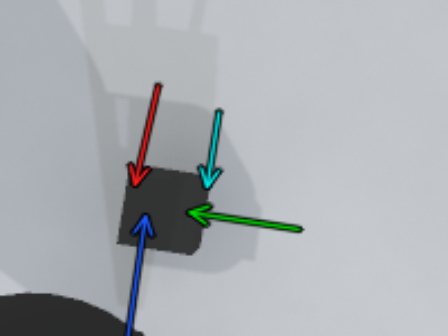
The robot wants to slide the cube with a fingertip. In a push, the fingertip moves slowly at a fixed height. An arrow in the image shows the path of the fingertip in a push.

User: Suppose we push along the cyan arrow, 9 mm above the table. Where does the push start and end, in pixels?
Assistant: From [219, 112] to [207, 186]

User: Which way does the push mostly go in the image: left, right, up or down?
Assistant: down

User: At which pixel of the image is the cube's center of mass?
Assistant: [165, 208]

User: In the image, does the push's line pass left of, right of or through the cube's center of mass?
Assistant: Right of it

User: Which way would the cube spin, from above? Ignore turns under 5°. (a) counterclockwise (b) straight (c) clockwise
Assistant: c
